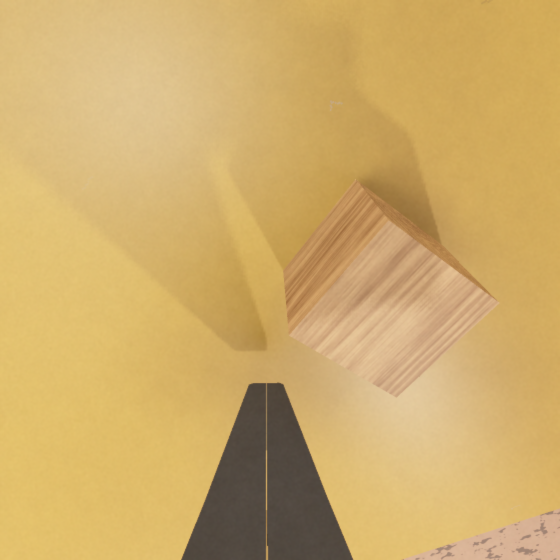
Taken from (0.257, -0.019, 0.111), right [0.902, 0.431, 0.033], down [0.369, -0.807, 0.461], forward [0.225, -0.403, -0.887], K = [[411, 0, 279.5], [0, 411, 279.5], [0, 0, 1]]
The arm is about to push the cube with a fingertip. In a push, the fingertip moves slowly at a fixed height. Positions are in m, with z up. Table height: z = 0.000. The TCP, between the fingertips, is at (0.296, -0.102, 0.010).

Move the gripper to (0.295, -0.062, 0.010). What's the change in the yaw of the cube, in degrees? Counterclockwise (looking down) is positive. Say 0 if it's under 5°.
-9

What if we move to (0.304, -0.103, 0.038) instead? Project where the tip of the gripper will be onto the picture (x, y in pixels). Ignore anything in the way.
(292, 472)
